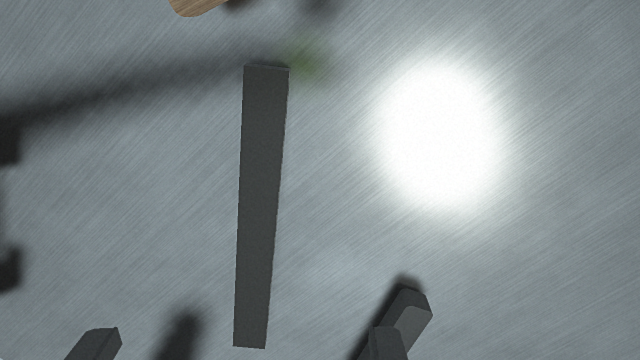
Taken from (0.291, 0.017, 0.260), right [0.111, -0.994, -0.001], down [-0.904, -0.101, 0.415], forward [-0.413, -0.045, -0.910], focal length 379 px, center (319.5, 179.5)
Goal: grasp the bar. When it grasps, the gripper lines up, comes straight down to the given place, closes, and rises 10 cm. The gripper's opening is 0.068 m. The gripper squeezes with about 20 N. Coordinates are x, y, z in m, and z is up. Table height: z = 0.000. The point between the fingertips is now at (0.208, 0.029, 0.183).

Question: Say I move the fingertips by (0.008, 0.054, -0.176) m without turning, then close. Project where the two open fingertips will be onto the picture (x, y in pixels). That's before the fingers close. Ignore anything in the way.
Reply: (163, 116) and (263, 115)

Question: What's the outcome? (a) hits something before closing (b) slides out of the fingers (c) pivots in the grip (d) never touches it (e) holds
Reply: a
